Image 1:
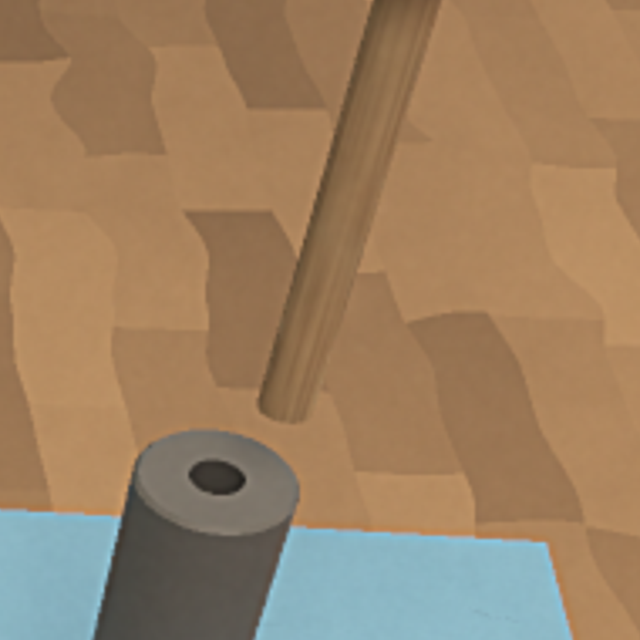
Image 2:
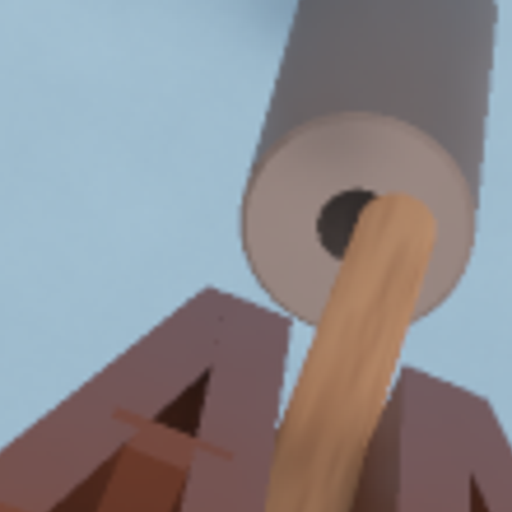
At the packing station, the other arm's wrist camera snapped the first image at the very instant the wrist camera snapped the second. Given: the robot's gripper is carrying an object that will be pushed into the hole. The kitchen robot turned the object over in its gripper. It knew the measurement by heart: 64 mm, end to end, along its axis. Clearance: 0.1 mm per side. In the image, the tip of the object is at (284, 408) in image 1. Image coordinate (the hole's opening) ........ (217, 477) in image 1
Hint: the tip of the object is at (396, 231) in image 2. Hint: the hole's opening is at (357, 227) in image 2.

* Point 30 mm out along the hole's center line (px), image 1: (318, 113)
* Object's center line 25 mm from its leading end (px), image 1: (383, 77)
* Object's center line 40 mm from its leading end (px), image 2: (305, 493)
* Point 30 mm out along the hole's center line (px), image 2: (316, 438)
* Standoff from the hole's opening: 7.2 mm
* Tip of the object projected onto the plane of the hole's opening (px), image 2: (403, 187)
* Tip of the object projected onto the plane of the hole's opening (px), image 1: (261, 485)
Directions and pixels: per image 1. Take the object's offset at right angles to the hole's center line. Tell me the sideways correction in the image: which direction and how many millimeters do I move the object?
Left, 3.5 mm
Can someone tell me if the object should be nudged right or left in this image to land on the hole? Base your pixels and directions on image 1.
It should be nudged left.
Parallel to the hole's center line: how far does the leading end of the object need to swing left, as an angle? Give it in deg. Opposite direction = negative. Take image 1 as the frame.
0
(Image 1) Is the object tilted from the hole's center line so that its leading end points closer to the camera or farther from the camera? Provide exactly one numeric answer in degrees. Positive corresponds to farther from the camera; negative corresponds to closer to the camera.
-4
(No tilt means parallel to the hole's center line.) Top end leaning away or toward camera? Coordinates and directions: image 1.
away
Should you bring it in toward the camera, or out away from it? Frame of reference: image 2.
Out away from it
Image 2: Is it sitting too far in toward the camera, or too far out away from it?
Too far in toward the camera
